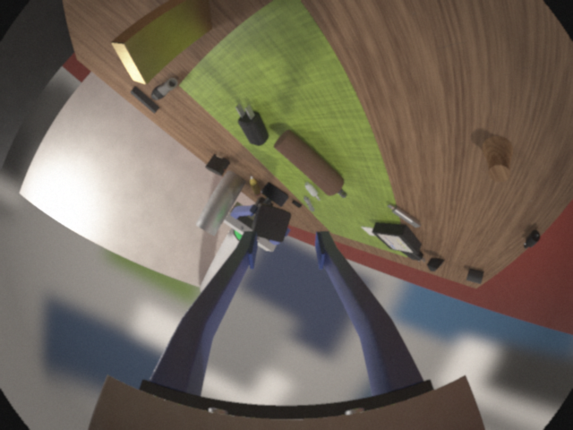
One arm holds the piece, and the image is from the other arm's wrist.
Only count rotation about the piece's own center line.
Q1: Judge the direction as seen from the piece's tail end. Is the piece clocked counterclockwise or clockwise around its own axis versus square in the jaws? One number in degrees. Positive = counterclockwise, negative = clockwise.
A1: -19
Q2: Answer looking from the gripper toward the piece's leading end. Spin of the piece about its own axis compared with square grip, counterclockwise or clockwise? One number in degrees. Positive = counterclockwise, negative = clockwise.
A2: -19
